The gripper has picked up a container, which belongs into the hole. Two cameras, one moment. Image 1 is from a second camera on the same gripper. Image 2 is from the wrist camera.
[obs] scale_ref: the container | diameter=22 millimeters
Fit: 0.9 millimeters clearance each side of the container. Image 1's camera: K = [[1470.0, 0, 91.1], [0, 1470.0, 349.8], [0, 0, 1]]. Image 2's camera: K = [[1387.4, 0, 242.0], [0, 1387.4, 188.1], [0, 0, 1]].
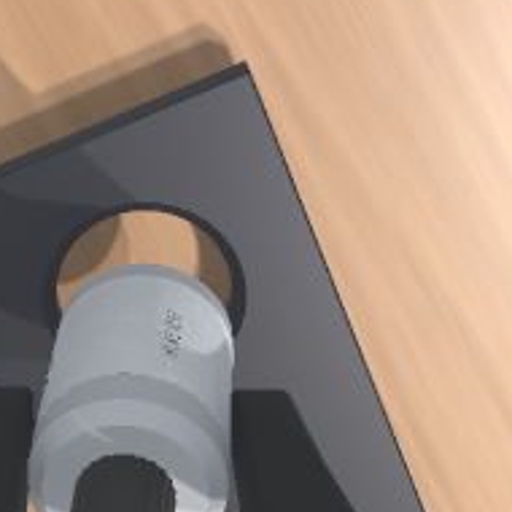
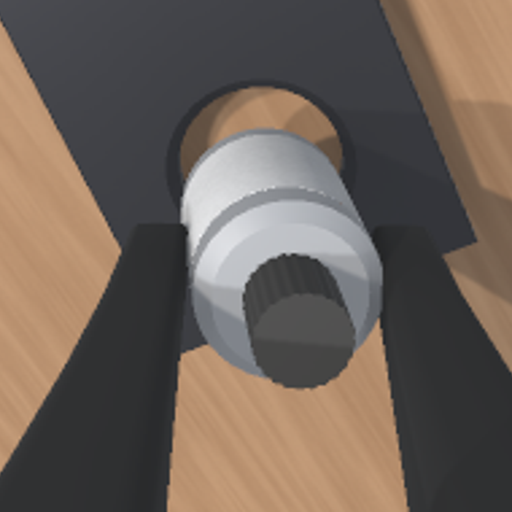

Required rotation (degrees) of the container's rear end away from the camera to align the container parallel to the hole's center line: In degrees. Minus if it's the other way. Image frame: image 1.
-5.8

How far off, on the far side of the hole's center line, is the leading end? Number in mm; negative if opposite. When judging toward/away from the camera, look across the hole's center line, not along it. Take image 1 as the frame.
0.0

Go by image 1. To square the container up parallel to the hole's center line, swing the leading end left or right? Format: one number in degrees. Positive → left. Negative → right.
+5.6

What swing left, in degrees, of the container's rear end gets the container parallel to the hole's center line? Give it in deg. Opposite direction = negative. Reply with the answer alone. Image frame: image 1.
-5.6

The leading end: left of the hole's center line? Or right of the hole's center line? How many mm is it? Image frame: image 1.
0.0 mm

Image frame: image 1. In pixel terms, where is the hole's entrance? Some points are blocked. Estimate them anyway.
[144, 299]

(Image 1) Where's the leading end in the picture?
[146, 332]

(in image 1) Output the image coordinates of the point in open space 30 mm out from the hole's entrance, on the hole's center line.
[150, 398]

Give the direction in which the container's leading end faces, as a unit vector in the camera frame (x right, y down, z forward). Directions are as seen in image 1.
[0.10, -0.51, 0.86]

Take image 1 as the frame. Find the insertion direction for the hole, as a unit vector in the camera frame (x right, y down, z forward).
[0.01, -0.41, 0.91]

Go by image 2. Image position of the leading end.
[261, 201]

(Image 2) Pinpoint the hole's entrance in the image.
[261, 169]

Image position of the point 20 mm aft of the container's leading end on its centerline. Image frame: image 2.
[276, 252]

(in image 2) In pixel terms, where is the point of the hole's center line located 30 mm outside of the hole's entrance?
[262, 264]

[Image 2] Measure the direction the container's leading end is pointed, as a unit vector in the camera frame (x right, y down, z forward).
[-0.08, -0.30, 0.95]

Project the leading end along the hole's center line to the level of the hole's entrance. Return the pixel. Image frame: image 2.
[261, 169]

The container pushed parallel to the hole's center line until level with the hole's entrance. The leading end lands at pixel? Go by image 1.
[144, 299]

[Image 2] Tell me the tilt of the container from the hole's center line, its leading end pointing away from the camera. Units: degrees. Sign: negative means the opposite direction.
+6.1

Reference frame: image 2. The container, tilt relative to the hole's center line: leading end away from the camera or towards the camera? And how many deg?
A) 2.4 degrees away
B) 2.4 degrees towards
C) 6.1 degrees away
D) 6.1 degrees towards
C
